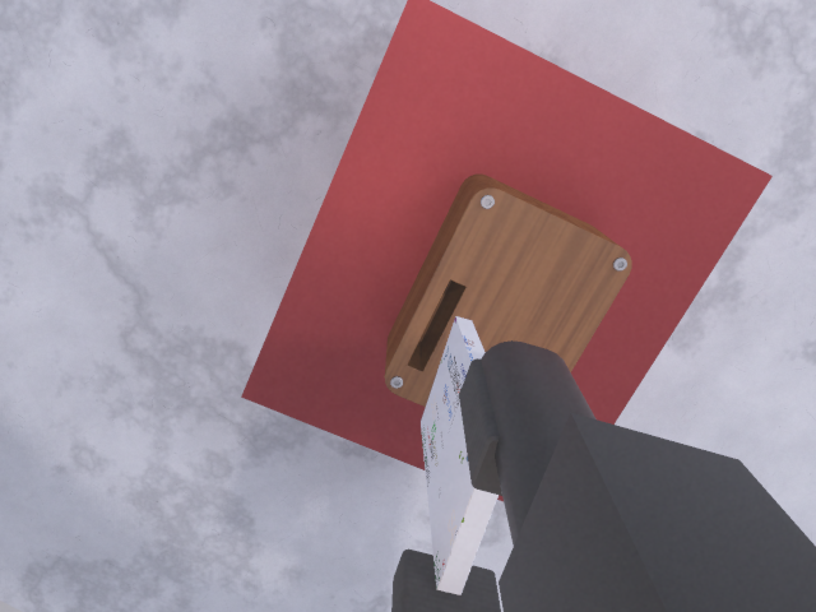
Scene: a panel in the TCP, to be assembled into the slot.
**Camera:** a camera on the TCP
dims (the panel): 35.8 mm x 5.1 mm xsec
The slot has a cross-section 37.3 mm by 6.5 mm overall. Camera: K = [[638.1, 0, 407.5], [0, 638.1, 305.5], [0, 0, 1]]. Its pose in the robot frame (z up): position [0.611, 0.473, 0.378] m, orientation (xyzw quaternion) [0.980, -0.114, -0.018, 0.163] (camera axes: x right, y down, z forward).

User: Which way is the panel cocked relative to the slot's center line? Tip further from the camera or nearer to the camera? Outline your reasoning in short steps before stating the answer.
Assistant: If it were straight, the panel would be seen about 25° from end-on
It's seen about 22° from end-on
Its tail end leans 25 - 22 = 3° nearer to the camera, so its tip points further from the camera
So: Further
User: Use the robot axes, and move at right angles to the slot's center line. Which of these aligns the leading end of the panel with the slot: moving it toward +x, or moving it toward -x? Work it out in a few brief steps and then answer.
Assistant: Move to the right ≈ -1.2 mm, along [1.00, -0.09, 0.00]
Move further from the camera ≈ 2.2 mm, along [-0.09, -1.00, 0.00]
x: -1.2 × 1.0 + 2.2 × -0.09 = -1.4 mm
So: -x
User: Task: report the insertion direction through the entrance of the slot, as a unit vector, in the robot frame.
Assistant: [0.00, 0.00, -1.00]
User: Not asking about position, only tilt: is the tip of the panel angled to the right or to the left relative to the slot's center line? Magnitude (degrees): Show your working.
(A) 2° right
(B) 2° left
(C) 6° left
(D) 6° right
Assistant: Tip at (445, 372)
50 mm back along its center line: (463, 453)
If it were straight, that would be at (458, 464)
The difference has a component of 6.2 px to the right
At about 4.37 px/mm, that's 6.2 / 4.37 = 1.4 mm
Its tail end leans asin(1.4 / 50) = 2° that way, so its tip points to the left
So: B
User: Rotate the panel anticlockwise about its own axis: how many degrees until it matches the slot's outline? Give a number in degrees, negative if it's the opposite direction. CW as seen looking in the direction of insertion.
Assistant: -8
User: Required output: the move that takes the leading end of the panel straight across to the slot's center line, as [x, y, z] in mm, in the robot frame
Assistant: [-1.4, -2.1, 0.0]
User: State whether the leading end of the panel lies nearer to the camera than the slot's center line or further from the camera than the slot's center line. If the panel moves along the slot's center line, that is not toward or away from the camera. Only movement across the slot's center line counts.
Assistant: Nearer
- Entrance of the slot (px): (436, 327)
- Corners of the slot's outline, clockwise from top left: (450, 279), (466, 287), (422, 372), (407, 365)
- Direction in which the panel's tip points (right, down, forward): [-0.02, -0.27, 0.96]
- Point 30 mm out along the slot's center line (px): (440, 359)
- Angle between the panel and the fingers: 4°
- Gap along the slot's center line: 44.9 mm
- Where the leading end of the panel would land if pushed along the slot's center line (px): (438, 321)
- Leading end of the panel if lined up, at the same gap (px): (442, 379)
